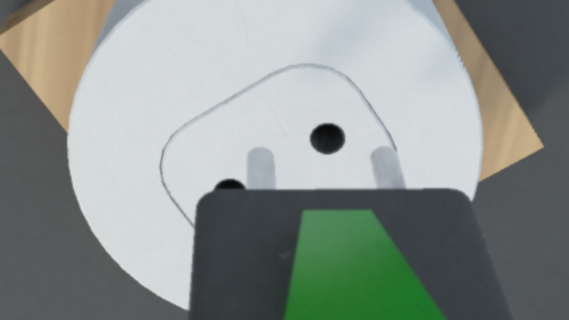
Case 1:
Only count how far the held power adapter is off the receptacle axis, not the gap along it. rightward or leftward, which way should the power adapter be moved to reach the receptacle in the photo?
leftward
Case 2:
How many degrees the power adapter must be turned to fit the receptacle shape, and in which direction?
33° counterclockwise
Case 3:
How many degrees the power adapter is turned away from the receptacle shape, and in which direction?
33° clockwise
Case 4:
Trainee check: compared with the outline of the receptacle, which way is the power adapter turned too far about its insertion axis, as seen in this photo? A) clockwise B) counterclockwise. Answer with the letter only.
A
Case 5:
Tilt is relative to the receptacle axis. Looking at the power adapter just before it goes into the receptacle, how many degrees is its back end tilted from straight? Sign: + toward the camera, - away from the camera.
-3°
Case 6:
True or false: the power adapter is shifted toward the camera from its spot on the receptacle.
True
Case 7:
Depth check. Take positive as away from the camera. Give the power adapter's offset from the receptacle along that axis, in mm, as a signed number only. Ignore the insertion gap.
-6.0
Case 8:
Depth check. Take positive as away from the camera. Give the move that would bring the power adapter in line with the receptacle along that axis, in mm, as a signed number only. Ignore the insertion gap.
+6.0
